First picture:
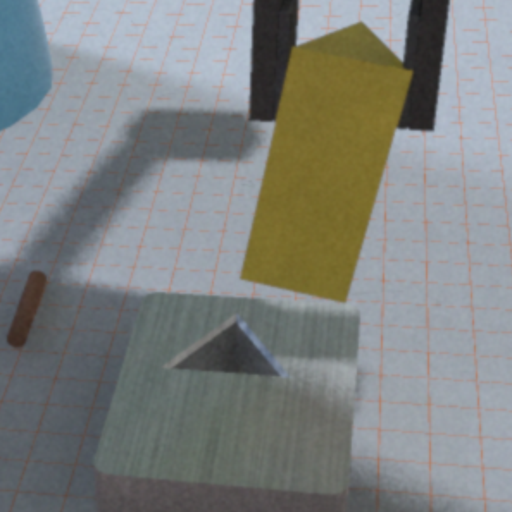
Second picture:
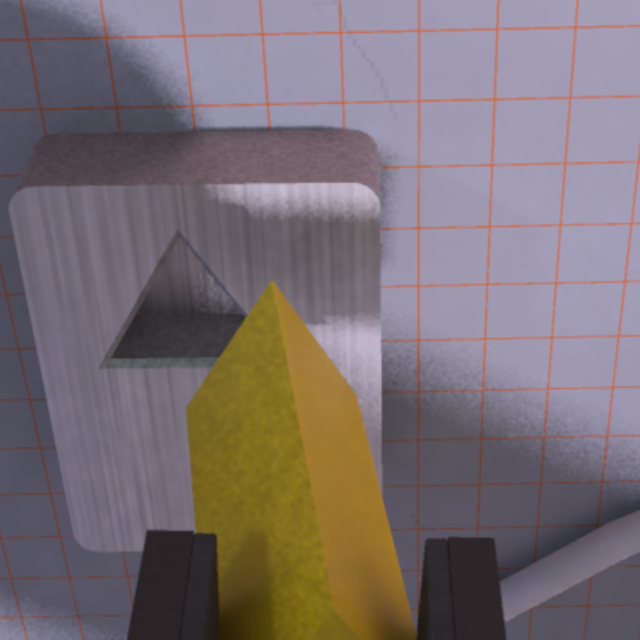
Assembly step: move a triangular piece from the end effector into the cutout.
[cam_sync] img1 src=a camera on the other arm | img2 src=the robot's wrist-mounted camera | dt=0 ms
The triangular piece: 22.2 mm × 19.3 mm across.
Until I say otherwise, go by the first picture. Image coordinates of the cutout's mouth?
[229, 351]
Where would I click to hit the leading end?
[296, 275]
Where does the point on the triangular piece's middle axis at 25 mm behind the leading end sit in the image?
[323, 170]
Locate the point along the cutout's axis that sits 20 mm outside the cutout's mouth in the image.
[231, 271]
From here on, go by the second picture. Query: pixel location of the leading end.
[271, 362]
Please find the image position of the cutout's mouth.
[188, 323]
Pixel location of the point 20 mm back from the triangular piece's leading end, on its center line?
[290, 471]
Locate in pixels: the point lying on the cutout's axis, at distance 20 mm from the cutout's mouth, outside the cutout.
[171, 419]
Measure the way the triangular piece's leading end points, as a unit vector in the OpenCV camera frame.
[-0.17, -0.56, 0.81]
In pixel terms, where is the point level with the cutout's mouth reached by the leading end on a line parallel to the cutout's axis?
[278, 287]
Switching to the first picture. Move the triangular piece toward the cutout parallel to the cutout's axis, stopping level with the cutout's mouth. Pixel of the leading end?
[292, 340]
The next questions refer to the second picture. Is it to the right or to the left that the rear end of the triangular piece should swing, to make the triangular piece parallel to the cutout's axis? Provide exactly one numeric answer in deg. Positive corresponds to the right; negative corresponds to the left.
-9
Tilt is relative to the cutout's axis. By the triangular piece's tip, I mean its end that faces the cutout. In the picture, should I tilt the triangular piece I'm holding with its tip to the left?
No
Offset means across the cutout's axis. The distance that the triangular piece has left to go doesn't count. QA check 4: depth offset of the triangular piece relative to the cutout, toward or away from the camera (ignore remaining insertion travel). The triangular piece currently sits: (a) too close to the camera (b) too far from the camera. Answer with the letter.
a
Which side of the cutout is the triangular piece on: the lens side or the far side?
the lens side
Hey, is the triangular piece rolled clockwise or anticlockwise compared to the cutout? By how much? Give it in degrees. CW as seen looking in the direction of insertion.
clockwise, 3 degrees
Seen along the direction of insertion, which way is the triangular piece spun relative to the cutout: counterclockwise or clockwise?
It's spun clockwise.
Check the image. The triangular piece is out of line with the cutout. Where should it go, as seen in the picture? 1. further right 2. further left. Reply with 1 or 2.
2
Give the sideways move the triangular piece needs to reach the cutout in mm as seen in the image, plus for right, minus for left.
-11.7 mm
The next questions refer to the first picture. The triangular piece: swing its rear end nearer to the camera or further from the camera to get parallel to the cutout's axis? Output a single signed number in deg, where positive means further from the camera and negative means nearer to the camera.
1
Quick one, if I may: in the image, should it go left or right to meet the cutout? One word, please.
left
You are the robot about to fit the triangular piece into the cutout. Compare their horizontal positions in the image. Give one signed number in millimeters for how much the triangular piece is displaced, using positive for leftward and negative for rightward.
-13.3 mm
